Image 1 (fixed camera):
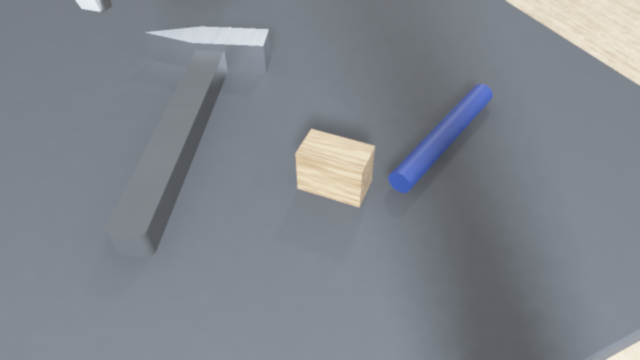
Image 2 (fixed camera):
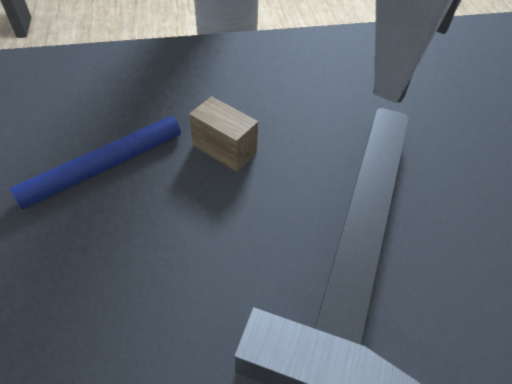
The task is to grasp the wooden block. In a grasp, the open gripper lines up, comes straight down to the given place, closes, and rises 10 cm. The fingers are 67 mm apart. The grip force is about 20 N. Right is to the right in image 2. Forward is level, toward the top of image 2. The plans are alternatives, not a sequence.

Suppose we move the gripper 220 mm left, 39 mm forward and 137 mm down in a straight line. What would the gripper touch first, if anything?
The plastic rod

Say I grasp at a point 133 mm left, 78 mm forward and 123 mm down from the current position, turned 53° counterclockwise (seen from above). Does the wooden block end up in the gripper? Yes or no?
No

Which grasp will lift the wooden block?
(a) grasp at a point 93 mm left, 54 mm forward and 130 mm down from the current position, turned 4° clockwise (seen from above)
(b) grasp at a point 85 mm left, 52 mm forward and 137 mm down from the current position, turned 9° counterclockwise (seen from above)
(a)

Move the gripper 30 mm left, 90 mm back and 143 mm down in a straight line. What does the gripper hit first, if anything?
The hammer

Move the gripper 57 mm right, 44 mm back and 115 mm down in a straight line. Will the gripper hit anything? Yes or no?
No

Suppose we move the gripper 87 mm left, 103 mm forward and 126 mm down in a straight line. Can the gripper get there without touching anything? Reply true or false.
false

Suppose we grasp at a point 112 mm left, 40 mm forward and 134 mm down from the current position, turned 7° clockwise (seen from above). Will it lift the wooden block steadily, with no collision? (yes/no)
no

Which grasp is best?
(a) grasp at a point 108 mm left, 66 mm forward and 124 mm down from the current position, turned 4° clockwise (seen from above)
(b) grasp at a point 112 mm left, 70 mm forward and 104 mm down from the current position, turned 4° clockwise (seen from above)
(a)

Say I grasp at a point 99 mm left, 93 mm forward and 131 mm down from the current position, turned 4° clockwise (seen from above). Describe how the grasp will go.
A finger hits the wooden block on the way in.

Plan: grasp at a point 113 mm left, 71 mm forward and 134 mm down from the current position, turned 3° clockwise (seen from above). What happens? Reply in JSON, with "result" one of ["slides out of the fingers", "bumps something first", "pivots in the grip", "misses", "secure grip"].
{"result": "secure grip"}

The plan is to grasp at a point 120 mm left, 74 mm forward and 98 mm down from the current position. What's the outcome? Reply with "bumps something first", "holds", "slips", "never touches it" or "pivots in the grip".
never touches it

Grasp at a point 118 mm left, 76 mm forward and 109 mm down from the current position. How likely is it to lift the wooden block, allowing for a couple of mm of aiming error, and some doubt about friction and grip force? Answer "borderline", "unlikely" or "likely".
borderline
